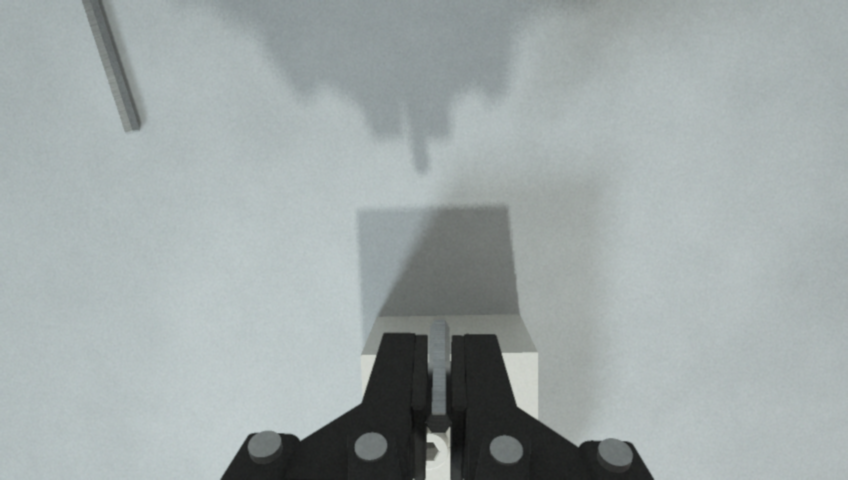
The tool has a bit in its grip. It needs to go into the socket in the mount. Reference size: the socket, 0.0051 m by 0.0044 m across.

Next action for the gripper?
Tilt the bit's back end 5° toward the viewer, pivoting on its leading end. Twist it 2° anticlockwise, as seen from its back end. Move the bit 1.4 mm to the left and 32.0 mm away from the viewer. Then slide it straight in.
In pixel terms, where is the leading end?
(439, 326)
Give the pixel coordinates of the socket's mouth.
(428, 451)
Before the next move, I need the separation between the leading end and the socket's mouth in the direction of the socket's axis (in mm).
1.4 mm
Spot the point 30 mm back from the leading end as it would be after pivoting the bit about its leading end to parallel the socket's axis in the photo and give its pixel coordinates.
(438, 378)
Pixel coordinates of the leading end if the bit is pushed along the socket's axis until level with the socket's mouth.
(439, 324)
